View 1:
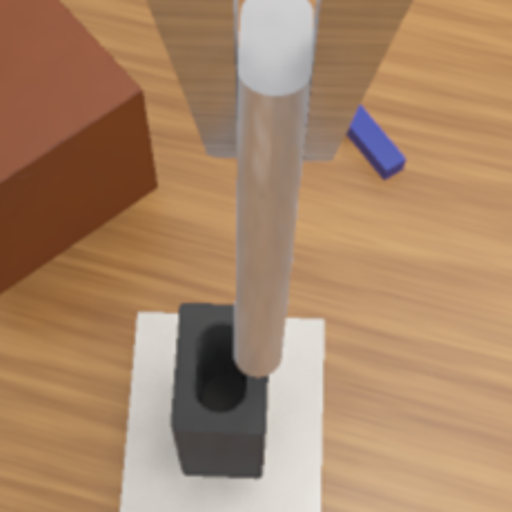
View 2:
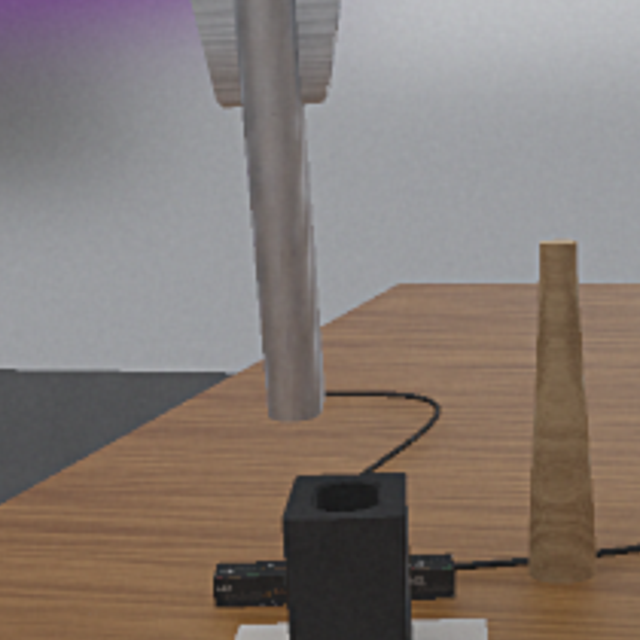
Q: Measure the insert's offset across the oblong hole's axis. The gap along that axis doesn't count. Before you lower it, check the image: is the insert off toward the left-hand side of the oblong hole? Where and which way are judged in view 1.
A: No

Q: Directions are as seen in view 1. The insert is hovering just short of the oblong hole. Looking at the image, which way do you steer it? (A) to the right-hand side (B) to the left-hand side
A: B

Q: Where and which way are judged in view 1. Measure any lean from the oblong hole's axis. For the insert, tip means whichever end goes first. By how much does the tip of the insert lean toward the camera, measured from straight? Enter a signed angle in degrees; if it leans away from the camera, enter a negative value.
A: 7°

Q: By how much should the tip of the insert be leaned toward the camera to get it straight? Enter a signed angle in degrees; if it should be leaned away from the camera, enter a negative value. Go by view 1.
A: -7°

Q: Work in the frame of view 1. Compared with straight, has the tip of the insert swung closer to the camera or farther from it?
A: closer
